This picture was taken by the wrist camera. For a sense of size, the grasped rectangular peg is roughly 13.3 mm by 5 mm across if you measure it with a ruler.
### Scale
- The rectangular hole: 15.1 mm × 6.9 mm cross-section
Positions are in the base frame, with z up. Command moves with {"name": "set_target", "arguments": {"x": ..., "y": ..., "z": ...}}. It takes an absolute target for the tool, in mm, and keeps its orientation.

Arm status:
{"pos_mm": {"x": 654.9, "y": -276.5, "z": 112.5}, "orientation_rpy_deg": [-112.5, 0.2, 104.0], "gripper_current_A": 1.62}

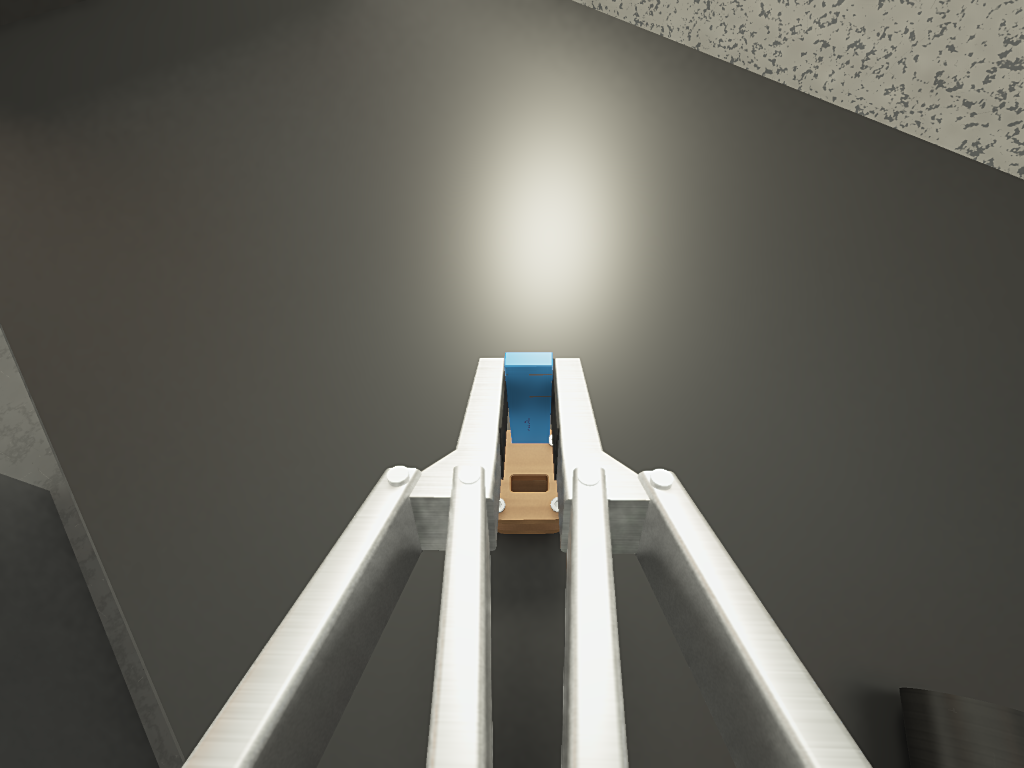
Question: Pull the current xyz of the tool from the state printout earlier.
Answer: {"x": 654.9, "y": -276.5, "z": 112.5}
